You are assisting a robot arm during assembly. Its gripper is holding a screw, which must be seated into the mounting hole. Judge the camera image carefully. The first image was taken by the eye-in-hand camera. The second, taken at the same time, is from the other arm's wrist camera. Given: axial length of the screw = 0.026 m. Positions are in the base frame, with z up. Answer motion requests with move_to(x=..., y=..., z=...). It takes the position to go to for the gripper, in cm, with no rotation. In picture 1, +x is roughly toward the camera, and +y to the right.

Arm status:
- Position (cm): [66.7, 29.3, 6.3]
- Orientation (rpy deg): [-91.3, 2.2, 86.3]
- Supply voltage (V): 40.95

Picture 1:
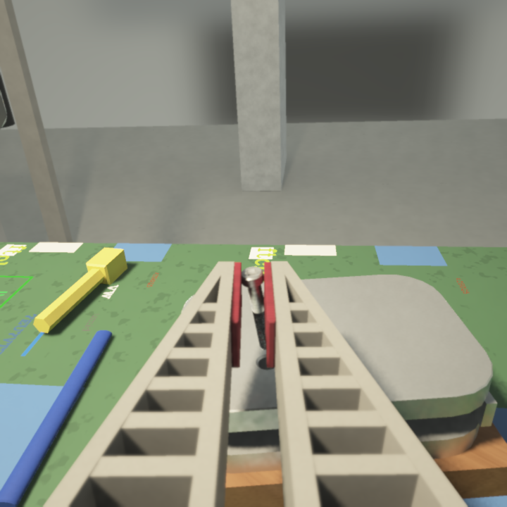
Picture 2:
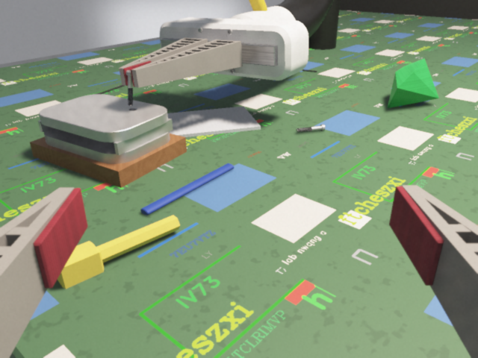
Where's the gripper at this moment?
[66.7, 29.3, 6.3]
